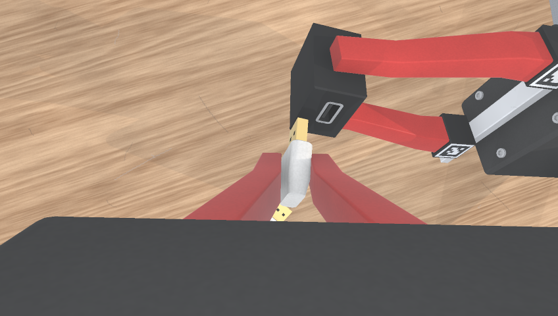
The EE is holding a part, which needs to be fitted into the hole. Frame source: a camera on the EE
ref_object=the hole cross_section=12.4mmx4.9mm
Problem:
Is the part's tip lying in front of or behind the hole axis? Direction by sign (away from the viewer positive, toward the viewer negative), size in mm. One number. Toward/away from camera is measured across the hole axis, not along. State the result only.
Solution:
2.2
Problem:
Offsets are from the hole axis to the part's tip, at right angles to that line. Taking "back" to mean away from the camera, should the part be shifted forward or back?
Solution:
forward
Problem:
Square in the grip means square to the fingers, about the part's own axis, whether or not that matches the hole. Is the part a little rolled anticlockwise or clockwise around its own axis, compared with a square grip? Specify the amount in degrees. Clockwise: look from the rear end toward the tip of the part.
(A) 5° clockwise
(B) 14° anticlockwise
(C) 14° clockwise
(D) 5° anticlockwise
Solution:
C
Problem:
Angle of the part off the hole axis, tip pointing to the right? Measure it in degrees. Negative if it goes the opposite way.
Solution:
4
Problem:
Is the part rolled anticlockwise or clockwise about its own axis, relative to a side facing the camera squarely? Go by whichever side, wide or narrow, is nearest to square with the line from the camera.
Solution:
Clockwise
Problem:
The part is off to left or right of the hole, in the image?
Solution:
Left
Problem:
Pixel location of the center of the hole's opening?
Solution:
(329, 113)
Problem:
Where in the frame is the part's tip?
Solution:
(298, 125)
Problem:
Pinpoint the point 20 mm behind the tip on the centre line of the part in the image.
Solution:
(295, 169)
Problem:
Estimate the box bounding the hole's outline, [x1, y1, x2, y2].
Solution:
[318, 103, 340, 122]
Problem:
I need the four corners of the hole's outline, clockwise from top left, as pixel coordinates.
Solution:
(329, 103), (340, 105), (329, 122), (318, 120)
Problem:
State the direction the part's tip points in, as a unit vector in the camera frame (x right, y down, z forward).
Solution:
[0.10, -0.88, 0.47]
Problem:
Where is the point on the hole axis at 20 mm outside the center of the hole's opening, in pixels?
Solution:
(330, 156)
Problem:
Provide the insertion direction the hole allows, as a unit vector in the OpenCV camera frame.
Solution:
[0.03, -0.88, 0.48]
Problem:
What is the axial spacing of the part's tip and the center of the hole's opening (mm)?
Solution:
4.4
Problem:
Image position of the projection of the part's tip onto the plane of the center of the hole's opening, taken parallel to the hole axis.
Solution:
(298, 117)
